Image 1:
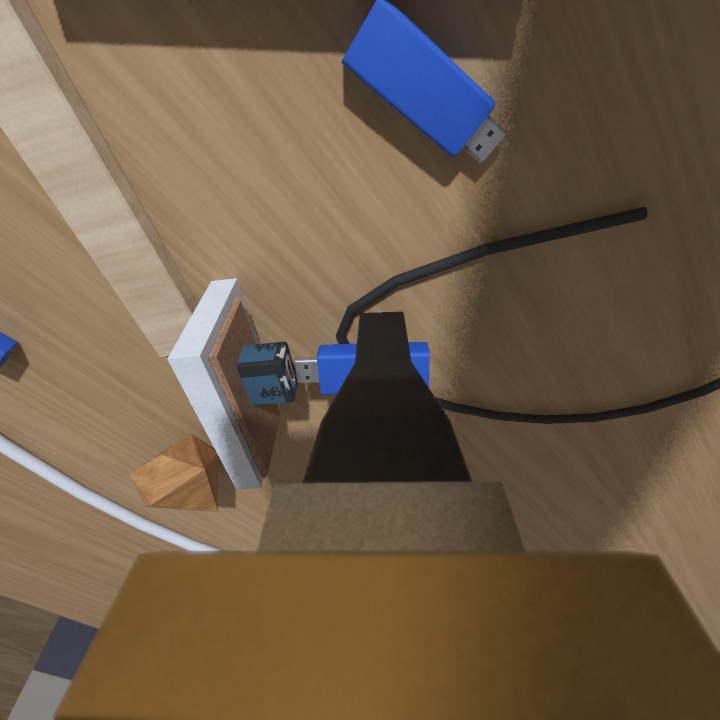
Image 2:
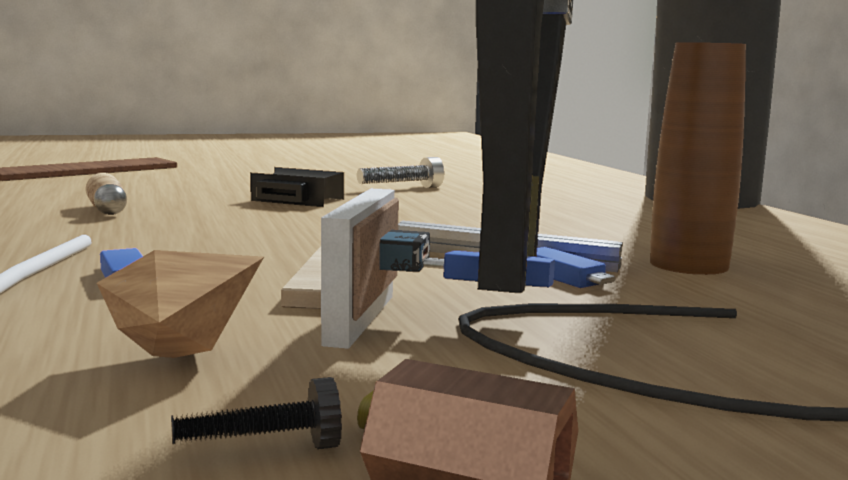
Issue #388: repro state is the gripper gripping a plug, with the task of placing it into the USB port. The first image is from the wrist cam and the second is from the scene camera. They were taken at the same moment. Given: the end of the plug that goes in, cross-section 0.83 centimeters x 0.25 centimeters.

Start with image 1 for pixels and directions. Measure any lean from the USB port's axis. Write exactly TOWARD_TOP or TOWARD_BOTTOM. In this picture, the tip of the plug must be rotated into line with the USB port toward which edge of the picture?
TOWARD_BOTTOM
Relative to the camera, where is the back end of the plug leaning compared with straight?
Away from the camera
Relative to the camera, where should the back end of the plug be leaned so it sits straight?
Toward the camera
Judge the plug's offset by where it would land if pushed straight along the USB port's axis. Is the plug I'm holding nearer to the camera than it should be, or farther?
It's farther than it should be.
